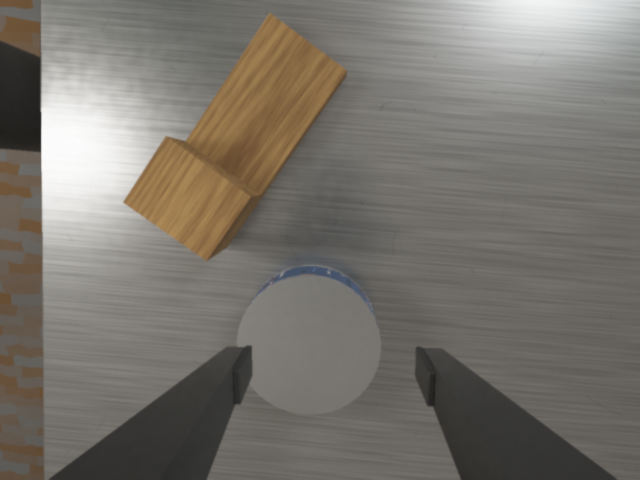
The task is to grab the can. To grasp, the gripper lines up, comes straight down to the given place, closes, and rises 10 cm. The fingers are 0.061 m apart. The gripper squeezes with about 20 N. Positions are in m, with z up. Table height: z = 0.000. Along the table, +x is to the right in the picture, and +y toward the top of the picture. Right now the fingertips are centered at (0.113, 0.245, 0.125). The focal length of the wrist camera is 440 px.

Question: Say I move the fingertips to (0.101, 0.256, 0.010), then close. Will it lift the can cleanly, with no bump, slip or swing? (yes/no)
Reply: no

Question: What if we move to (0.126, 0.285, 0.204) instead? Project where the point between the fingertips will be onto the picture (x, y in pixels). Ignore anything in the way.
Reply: (407, 331)

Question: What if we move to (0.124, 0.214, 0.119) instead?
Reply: (361, 429)

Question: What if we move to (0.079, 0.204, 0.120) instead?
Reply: (249, 451)
